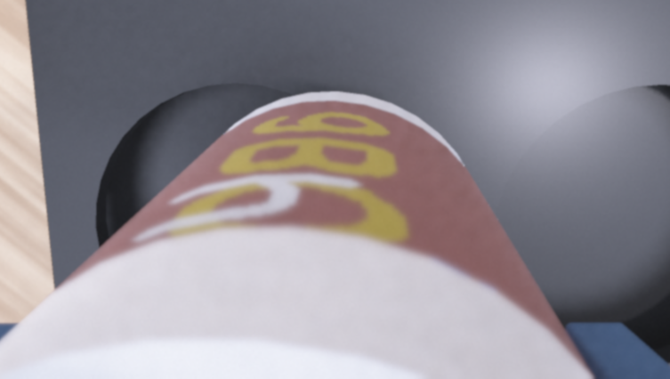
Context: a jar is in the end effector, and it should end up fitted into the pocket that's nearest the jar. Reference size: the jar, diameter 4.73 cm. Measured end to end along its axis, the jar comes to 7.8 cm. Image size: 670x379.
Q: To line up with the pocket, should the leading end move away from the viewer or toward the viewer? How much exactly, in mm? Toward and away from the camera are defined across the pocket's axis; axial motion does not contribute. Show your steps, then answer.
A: Leading end at (331, 235), pocket at (239, 229)
Gap along the axis ≈ 12.7 mm
Pushed straight in, it lands at (331, 212)
Its miss has a component of 39.9 px toward the viewer
Scale that way ≈ 5.14 px/mm
Offset = 39.9 / 5.14 = 7.8 mm
=> Away, 7.8 mm
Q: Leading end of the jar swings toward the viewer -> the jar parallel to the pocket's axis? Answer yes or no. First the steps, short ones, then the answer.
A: If it were straight, the jar would be seen about 19° from end-on
It's seen about 24° from end-on
Its tail end leans 24 - 19 = 5° away from the viewer, so its leading end points toward the viewer
=> No
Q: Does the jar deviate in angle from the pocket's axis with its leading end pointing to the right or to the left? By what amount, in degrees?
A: Right, 2°
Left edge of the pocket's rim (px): (97, 193)
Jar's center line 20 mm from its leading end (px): (322, 298)
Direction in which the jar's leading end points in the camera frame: [0.10, -0.28, 0.95]
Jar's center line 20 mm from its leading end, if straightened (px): (332, 286)
